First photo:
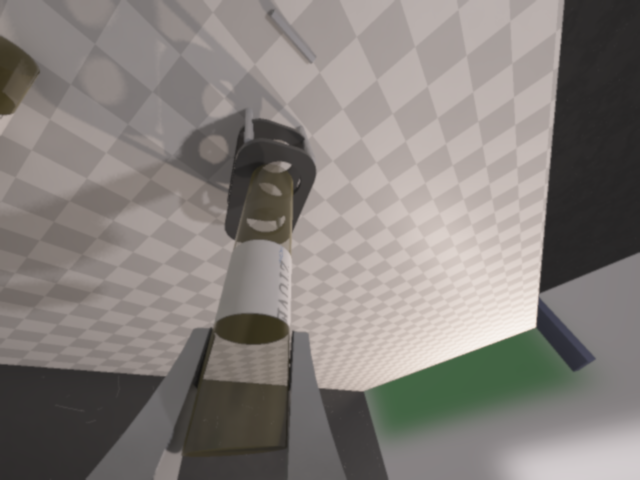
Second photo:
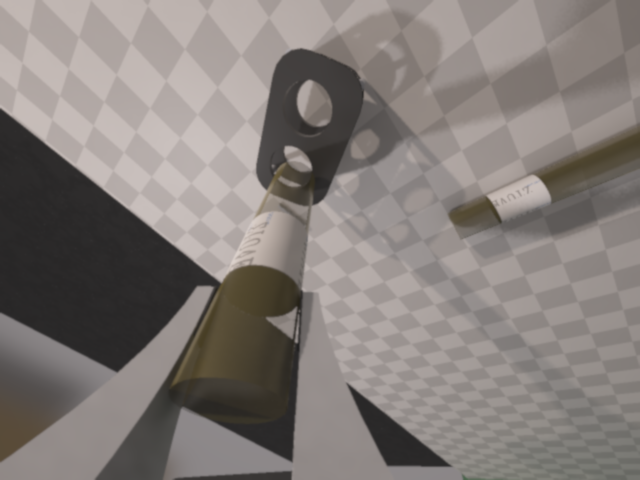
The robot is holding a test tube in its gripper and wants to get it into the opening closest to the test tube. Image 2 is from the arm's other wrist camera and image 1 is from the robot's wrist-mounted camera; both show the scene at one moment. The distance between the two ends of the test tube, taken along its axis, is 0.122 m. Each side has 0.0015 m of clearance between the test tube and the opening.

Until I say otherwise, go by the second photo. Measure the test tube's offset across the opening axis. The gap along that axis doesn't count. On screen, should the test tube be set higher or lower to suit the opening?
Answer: higher

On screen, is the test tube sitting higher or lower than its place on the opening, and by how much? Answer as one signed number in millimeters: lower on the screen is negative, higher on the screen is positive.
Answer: -4.6 mm

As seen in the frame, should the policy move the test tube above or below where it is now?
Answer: Above

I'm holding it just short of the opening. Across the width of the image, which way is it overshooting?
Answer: To the right.

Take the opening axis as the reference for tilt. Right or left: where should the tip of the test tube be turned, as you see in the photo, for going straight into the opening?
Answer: right

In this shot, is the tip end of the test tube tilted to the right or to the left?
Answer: It's tilted to the left.

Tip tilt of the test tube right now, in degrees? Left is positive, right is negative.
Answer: +8°
